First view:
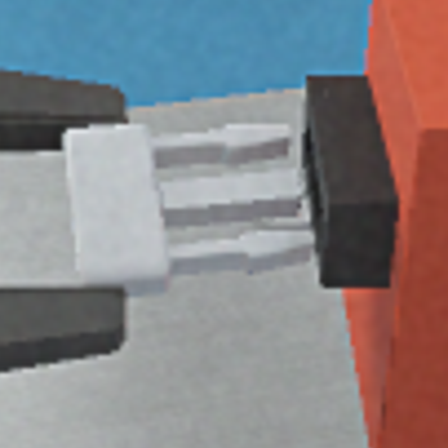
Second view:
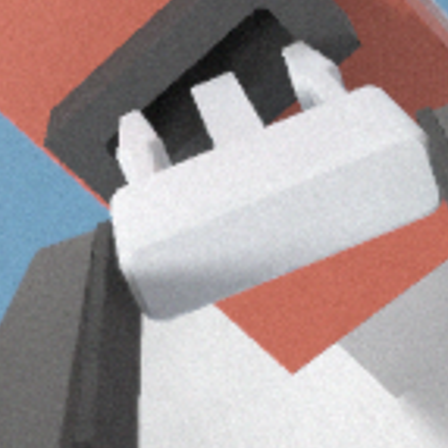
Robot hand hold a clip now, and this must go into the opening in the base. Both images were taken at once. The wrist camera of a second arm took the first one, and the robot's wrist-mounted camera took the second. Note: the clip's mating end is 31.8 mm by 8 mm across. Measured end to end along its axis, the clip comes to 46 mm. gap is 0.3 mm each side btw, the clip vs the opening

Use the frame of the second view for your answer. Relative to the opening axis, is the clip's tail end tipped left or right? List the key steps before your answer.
Leading end at (220, 103)
30 mm back along its center line: (257, 177)
If it were straight, that would be at (231, 198)
The difference has a component of 27.8 px right
At about 8.29 px/mm, that's 27.8 / 8.29 = 3.4 mm
Its tail end leans asin(3.4 / 30) = 7° that way, so its leading end points left
Answer: right
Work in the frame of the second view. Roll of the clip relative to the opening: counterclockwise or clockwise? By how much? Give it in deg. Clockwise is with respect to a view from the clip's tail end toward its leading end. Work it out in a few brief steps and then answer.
Across its leading end, its midline runs from (129, 141) to (311, 65)
Matched to the opening, that would run from (149, 170) to (292, 34)
So it's rolled about 22° clockwise
Answer: clockwise, 22 degrees
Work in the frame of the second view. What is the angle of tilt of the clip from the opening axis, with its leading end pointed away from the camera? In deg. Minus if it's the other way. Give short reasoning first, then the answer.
If it were straight, the clip would be seen about 23° from end-on
It's seen about 19° from end-on
Its tail end leans 23 - 19 = 4° closer to the camera, so its leading end points farther from the camera
Answer: 4
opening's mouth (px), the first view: (313, 178)
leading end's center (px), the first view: (299, 192)
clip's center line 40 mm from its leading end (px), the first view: (102, 211)
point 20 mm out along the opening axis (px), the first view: (215, 179)
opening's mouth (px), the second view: (199, 96)
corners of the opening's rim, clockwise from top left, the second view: (100, 146), (262, 2), (301, 44), (140, 183)
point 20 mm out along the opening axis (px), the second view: (203, 153)
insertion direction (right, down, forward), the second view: [0.00, -0.45, 0.89]
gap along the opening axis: 3.0 mm
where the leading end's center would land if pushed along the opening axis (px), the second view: (219, 95)
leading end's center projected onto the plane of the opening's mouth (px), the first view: (314, 192)
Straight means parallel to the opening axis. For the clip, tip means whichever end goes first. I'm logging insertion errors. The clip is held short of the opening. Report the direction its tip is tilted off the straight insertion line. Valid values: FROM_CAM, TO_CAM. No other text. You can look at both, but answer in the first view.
FROM_CAM
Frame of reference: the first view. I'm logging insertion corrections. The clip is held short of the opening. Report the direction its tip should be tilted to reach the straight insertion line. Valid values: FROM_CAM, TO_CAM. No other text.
TO_CAM
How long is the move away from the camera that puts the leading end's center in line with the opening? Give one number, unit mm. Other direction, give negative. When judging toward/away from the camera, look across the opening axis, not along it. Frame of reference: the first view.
0.6
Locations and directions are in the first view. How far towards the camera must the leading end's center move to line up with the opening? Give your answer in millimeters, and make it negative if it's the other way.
-0.6
